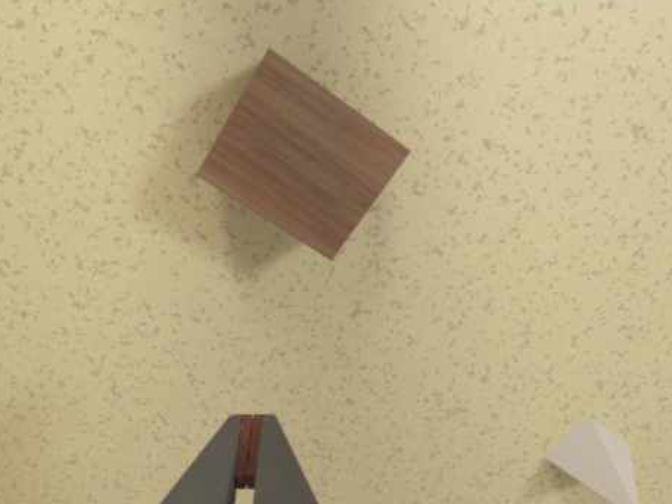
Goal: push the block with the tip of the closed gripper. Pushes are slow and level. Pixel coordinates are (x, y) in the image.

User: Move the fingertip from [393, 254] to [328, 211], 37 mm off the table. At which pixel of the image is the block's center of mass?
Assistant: [301, 154]

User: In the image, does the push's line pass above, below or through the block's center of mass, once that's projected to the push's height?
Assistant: Below it

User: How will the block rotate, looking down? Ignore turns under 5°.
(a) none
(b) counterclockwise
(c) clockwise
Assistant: c
